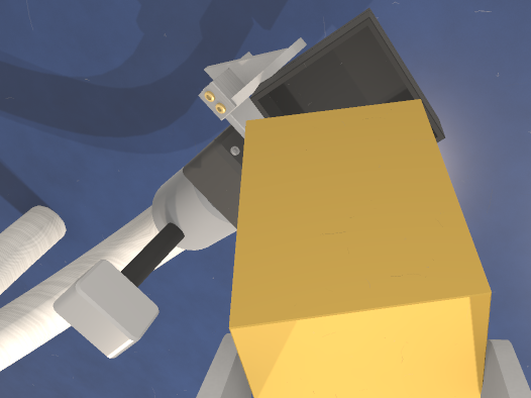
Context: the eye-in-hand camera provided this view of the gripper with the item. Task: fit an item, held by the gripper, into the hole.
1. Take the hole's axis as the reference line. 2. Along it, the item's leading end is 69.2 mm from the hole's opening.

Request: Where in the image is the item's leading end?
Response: (342, 179)

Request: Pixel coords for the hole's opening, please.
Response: (348, 118)

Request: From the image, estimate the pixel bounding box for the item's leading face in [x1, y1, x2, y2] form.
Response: [246, 98, 422, 247]

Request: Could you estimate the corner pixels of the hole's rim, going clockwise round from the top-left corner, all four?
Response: (257, 100), (367, 25), (437, 136), (332, 200)

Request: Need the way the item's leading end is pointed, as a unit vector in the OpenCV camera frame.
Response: [-0.11, -0.64, 0.76]

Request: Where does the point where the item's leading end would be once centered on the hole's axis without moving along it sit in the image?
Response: (342, 178)

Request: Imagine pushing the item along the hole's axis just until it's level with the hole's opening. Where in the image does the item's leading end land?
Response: (349, 118)

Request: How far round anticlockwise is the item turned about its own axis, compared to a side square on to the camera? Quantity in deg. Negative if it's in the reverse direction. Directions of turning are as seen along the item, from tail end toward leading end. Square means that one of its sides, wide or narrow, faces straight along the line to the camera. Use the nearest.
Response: 0

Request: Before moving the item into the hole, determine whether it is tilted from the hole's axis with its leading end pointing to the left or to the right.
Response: Left

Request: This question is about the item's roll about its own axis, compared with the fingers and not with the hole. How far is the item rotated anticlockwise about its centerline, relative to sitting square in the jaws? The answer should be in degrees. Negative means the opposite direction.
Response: +5

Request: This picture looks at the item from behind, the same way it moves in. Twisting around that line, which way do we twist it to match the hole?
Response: Counterclockwise.

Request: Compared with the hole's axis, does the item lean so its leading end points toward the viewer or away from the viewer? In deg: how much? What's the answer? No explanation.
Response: 13° toward

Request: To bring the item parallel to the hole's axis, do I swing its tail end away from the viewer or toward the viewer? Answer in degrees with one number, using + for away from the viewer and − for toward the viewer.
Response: -13

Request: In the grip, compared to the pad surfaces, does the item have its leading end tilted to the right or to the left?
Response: Left

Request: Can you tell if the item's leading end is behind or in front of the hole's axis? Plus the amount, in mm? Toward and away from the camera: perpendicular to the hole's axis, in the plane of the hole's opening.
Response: 0.1 mm behind
